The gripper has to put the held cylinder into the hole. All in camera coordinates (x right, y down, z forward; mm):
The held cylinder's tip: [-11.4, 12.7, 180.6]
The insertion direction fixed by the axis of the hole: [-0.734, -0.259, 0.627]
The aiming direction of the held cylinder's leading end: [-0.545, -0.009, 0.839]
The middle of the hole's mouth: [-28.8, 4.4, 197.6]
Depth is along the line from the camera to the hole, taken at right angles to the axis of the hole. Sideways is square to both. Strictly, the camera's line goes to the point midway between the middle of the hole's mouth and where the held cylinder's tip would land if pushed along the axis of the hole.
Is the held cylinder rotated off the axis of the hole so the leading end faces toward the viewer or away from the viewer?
Away
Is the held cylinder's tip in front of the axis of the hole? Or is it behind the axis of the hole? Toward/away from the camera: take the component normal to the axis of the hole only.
In front
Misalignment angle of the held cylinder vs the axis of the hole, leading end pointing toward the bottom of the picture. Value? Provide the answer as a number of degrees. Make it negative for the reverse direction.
+8
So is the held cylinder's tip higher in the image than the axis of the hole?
No
